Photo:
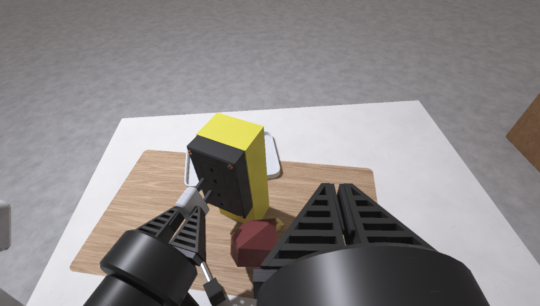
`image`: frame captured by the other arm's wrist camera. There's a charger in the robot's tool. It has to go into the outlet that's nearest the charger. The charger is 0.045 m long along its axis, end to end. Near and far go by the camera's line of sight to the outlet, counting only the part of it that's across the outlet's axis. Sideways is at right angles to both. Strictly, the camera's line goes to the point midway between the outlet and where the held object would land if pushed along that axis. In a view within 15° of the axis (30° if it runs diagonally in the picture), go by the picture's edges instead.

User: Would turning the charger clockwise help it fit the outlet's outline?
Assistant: Yes.
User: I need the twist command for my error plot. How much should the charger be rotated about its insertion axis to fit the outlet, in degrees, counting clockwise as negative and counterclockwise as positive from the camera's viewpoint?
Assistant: -13°
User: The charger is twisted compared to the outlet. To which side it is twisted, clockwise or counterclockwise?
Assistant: Counterclockwise
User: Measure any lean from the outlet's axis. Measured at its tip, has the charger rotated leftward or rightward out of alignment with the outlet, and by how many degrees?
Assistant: Leftward, 4°
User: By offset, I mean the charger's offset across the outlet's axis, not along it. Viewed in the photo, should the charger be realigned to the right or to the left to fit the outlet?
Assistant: Left
